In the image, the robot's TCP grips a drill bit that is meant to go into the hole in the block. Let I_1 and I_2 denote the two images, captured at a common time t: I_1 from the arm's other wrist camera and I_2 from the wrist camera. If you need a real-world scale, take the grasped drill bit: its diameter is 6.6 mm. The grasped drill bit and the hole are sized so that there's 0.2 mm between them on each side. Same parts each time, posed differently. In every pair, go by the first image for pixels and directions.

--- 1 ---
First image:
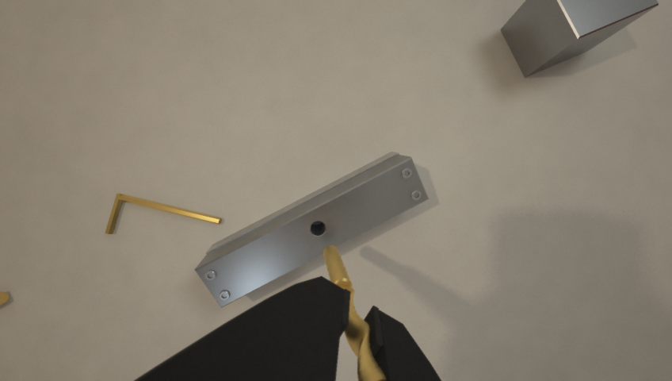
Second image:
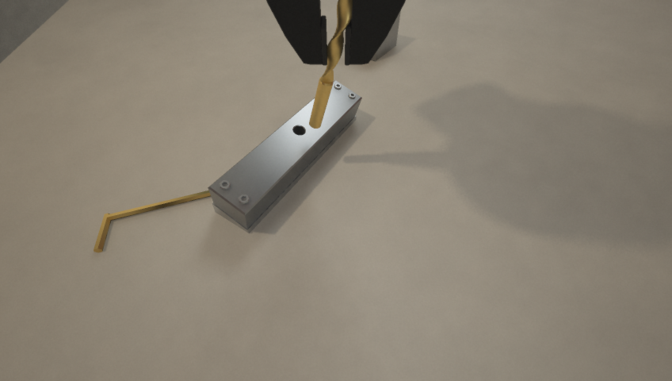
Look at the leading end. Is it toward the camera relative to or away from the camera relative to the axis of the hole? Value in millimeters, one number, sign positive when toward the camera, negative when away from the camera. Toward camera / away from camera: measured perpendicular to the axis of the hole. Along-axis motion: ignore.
-8
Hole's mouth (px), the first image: (318, 228)
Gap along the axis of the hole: 10 mm

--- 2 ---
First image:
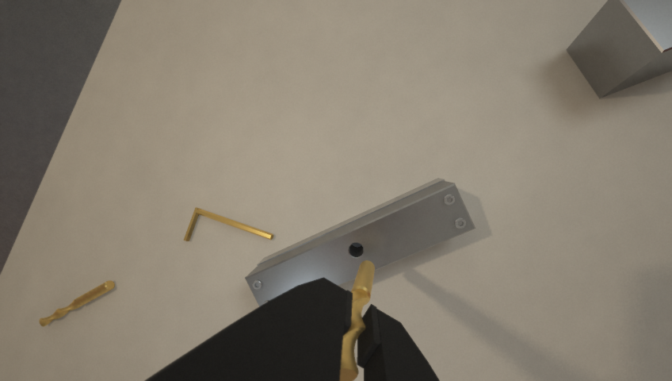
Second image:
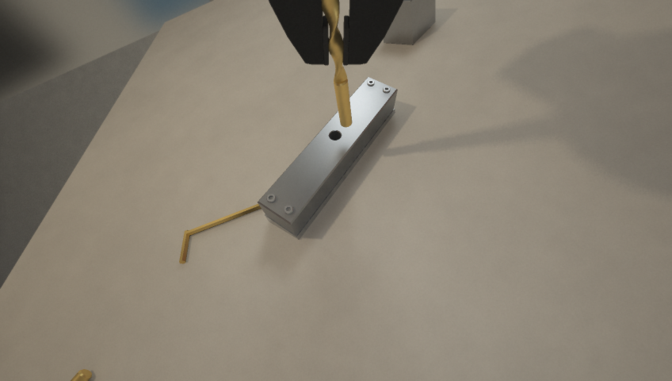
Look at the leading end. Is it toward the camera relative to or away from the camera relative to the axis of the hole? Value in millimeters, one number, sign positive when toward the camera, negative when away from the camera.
-4
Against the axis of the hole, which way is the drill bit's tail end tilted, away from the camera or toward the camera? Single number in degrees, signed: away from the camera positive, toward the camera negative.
-2.7
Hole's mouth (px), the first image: (356, 250)
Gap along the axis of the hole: 11 mm

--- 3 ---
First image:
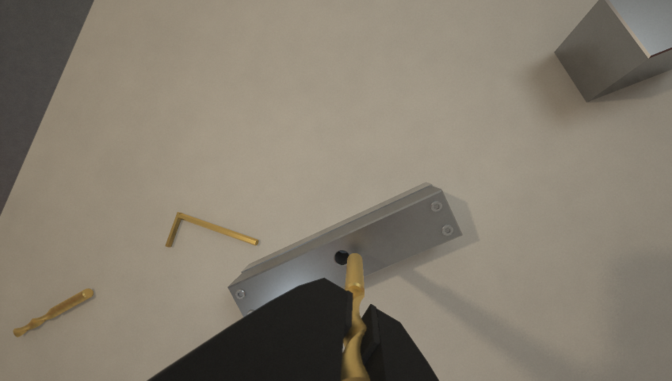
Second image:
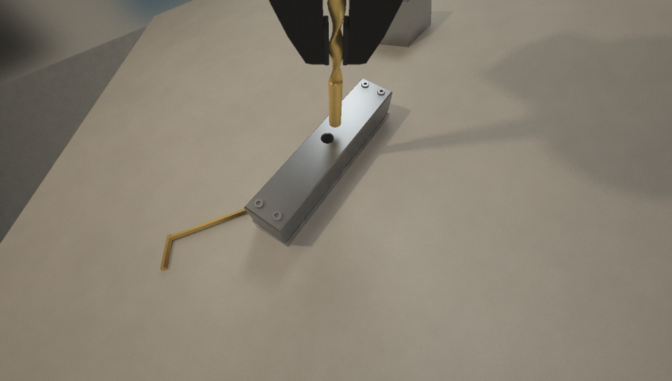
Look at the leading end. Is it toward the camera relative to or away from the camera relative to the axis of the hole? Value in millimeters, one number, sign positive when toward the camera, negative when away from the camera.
+2
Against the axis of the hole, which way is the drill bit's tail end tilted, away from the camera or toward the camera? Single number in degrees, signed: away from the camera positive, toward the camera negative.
+0.2
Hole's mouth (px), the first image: (342, 258)
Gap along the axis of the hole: 7 mm

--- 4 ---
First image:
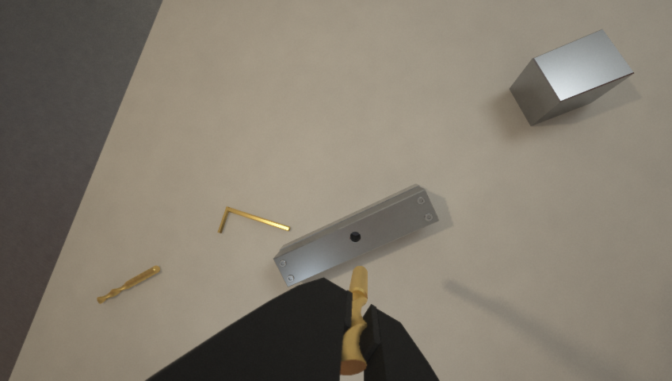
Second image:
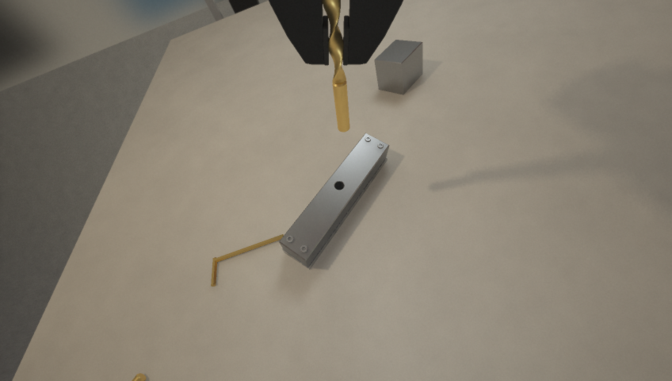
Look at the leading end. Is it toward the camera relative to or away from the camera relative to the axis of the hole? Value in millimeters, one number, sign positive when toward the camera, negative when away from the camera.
+1
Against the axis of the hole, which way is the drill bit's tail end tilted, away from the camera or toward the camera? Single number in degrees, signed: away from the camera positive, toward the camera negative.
-7.6
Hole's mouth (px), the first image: (355, 237)
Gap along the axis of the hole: 59 mm

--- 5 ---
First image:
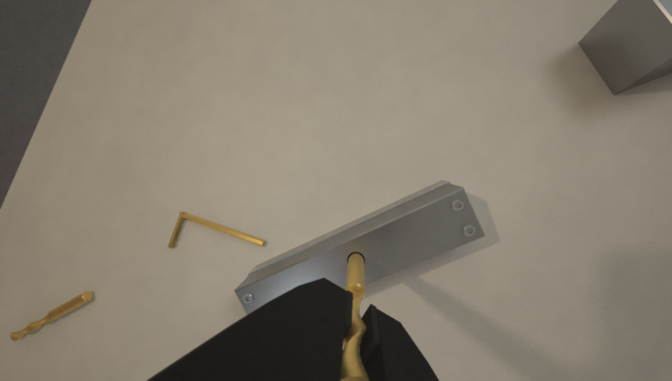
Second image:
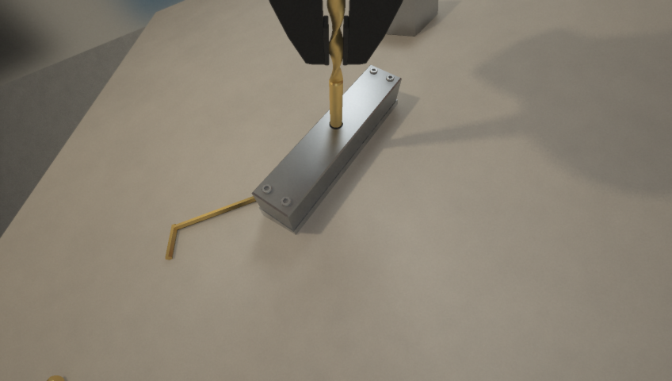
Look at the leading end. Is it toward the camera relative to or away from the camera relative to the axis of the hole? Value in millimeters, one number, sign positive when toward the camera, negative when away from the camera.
0
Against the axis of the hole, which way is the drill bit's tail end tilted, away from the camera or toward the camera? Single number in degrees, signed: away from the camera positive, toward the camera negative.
0.0
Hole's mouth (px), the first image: (356, 260)
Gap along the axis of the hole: 0 mm

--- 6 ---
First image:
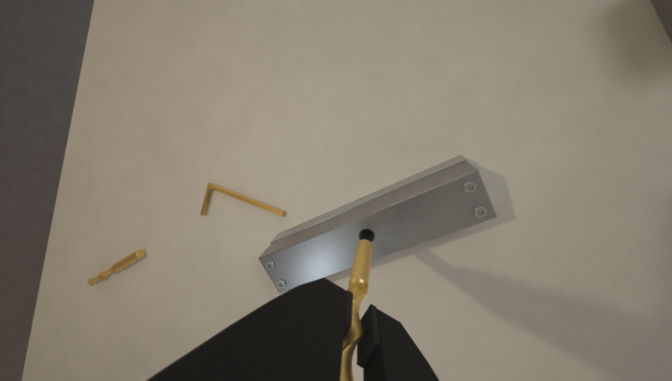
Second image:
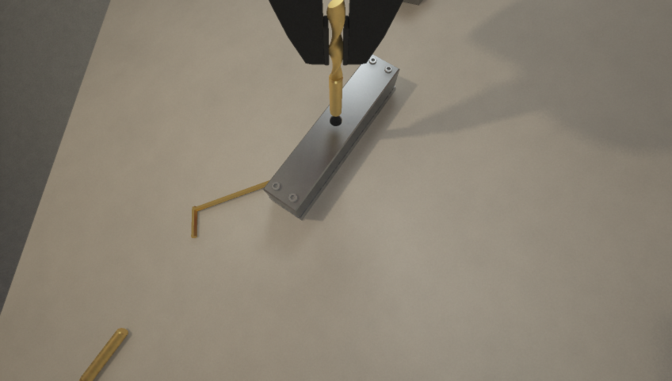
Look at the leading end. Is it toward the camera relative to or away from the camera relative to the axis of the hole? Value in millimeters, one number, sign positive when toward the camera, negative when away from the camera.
0
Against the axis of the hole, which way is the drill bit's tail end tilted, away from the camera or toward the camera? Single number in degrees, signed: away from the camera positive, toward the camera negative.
-0.1
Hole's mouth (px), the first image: (366, 236)
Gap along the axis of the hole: 9 mm
